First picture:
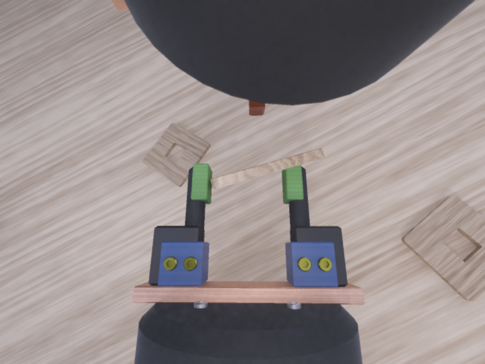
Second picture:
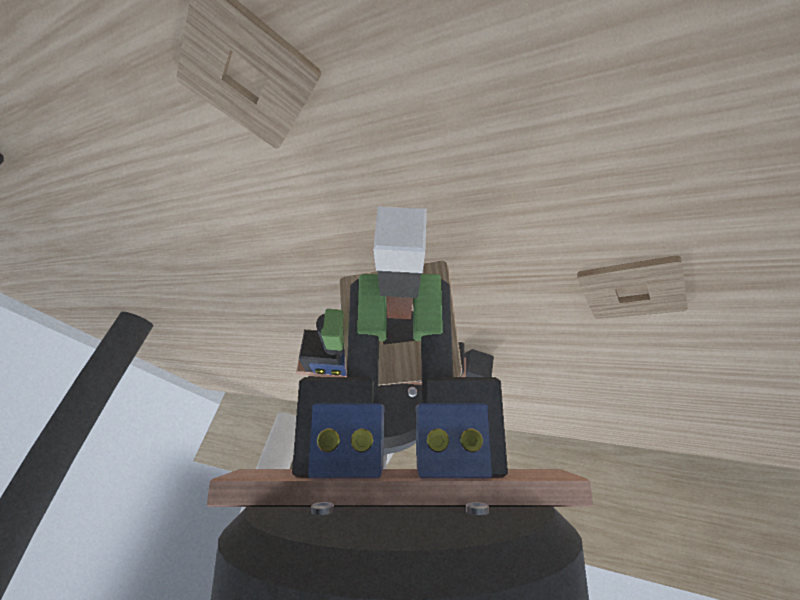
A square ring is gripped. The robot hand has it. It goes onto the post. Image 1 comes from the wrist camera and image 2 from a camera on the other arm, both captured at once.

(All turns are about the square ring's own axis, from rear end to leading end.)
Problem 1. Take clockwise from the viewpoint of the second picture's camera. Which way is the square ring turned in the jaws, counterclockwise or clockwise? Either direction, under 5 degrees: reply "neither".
Counterclockwise

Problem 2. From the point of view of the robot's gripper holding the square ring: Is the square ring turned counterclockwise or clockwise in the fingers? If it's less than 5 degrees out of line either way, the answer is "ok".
Clockwise

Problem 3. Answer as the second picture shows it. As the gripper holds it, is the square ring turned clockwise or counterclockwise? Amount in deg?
Counterclockwise, 11 degrees
